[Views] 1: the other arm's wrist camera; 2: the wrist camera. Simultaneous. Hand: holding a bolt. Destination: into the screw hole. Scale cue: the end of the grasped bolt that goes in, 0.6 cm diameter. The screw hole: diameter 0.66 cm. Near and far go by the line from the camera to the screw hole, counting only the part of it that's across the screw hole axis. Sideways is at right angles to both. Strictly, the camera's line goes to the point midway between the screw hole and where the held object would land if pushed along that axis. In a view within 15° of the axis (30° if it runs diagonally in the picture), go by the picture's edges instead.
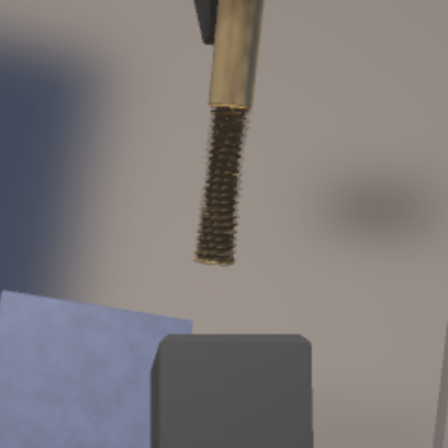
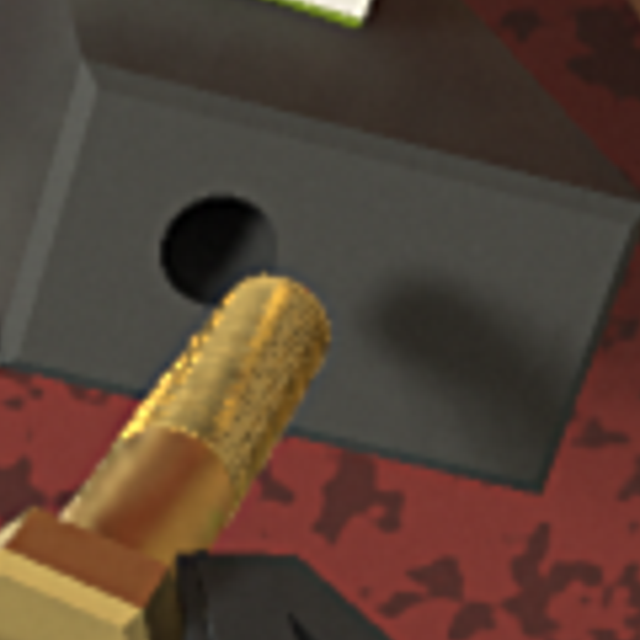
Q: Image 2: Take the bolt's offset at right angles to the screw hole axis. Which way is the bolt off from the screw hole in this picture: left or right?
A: right

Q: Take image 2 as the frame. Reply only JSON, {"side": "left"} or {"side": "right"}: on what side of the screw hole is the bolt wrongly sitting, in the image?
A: {"side": "right"}

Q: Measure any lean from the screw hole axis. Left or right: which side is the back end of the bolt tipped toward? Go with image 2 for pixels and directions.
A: Left

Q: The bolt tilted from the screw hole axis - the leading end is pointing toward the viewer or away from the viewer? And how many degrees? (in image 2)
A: 9.5° away
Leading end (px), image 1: (213, 262)
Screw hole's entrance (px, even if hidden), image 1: (218, 344)
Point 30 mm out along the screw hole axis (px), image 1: (216, 129)
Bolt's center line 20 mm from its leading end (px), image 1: (229, 110)
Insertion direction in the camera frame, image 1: [0.00, 0.99, -0.10]
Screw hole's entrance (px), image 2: (219, 251)
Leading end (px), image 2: (274, 329)
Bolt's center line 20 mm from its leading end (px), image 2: (169, 486)
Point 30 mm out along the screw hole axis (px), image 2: (307, 492)
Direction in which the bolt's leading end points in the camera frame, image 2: [0.31, -0.27, 0.91]
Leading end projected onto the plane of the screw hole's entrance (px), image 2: (243, 250)
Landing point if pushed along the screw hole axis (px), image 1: (214, 345)
